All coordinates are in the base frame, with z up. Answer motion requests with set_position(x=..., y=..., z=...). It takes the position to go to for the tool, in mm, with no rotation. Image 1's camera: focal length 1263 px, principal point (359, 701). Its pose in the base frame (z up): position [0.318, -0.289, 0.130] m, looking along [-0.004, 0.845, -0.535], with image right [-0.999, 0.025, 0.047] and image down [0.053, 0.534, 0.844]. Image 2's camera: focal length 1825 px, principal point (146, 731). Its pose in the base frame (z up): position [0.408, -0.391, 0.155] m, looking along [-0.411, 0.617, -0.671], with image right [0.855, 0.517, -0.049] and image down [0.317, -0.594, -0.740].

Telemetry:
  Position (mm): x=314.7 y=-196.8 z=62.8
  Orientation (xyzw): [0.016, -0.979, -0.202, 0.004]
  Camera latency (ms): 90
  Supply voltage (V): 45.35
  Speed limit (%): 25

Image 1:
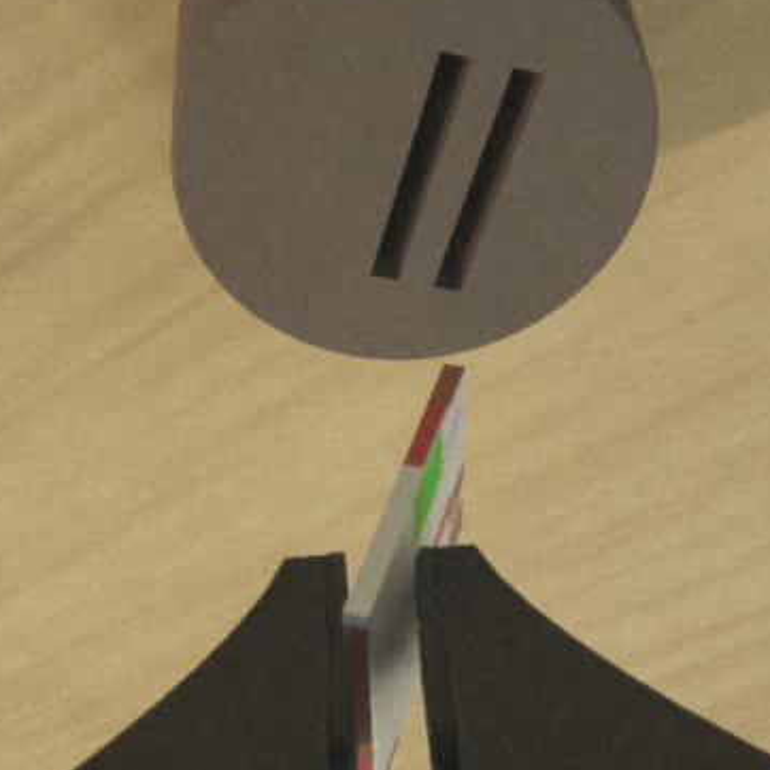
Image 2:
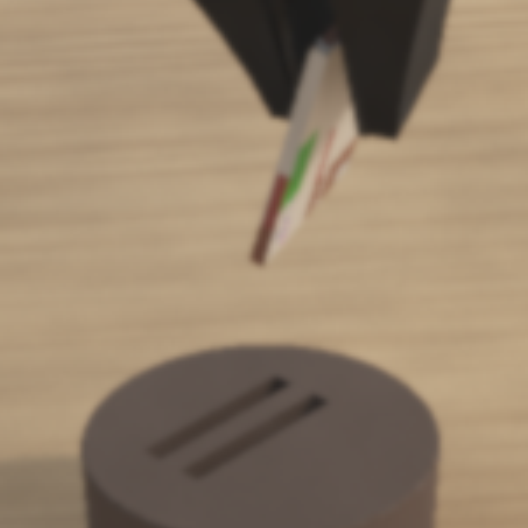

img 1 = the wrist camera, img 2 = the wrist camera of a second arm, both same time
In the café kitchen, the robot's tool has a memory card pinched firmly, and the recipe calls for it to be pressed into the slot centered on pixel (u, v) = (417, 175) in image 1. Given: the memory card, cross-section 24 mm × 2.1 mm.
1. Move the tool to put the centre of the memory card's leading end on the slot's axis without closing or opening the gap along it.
set_position(x=316.7, y=-212.3, z=62.8)
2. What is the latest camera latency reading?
90 ms
